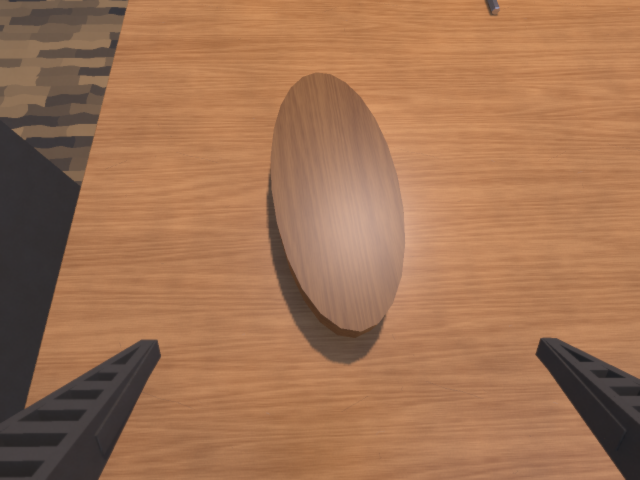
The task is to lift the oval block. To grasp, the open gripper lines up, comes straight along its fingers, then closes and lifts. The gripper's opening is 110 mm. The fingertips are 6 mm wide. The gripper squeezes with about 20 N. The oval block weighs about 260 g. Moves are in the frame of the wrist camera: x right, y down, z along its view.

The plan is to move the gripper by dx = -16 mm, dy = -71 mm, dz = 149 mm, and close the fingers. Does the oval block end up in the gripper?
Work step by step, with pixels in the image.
Open fingertips: (232, 184) and (386, 184)
Their height above the table: 17 mm
Way in: a finger hits the oval block at (393, 198).
Answer: No.
